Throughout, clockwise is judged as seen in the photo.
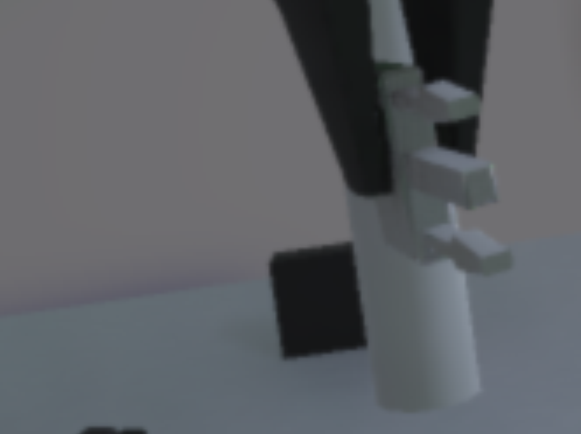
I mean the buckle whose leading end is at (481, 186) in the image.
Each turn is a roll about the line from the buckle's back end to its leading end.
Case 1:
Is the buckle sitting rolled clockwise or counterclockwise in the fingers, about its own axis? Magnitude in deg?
counterclockwise, 6°
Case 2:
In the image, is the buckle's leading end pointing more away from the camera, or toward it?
toward
